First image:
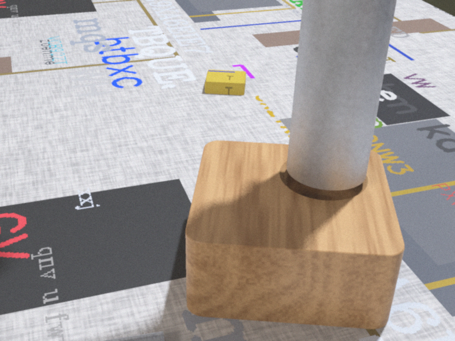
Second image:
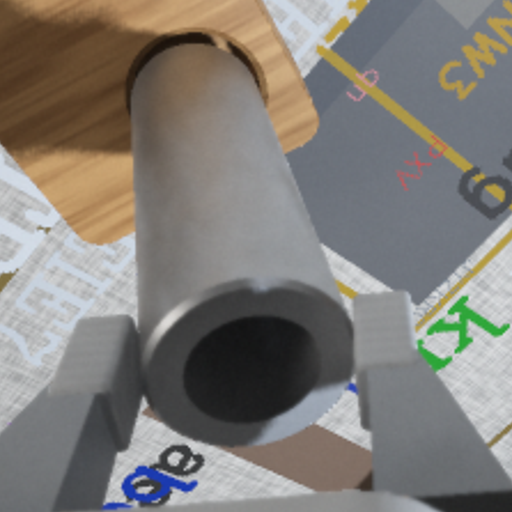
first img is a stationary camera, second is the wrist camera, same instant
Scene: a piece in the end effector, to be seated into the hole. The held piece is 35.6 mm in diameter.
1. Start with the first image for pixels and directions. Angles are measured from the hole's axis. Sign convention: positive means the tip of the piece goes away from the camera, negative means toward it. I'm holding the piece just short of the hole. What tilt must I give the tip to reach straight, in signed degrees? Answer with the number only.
3
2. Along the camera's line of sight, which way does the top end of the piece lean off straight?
Away from the camera
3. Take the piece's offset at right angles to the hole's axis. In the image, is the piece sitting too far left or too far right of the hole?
Right
